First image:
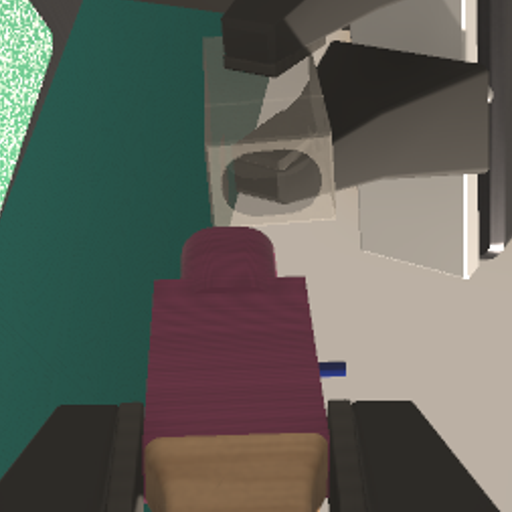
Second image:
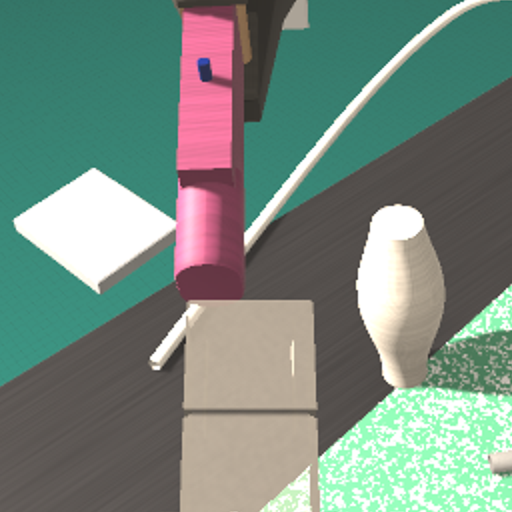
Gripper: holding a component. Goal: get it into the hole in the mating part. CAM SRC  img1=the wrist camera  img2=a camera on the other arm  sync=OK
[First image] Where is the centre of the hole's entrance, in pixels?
[271, 183]
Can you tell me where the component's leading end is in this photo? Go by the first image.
[228, 253]
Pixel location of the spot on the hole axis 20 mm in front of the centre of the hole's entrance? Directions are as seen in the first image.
[281, 266]
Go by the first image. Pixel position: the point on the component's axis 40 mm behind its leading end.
[237, 486]
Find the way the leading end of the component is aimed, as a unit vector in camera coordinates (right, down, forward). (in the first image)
[-0.06, -0.34, 0.94]
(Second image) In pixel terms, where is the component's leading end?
[209, 286]
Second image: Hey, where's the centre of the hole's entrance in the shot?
[250, 332]
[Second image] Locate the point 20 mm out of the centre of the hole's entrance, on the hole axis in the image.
[250, 172]
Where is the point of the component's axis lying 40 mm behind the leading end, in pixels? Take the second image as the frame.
[215, 18]
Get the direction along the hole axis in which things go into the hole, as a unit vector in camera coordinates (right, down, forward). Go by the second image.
[0.00, 0.83, -0.56]
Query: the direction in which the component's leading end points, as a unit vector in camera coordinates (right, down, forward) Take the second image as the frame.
[0.00, 0.83, -0.56]
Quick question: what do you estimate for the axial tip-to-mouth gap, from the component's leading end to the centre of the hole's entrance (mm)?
8.5 mm
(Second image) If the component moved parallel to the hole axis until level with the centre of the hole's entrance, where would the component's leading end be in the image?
[208, 355]
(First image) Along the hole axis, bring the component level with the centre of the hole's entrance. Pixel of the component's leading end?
[226, 218]
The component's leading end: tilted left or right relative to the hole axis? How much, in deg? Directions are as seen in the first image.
0 degrees
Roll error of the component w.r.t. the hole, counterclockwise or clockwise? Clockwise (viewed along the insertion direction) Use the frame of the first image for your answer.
clockwise
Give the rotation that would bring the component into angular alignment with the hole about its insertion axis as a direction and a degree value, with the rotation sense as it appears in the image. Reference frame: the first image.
anticlockwise 4 deg
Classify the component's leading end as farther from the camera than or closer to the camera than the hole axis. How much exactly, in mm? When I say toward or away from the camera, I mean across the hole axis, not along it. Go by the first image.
farther, 4.6 mm
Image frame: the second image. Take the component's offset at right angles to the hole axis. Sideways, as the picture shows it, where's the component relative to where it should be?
Too far left
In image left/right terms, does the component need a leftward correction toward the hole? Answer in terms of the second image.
No
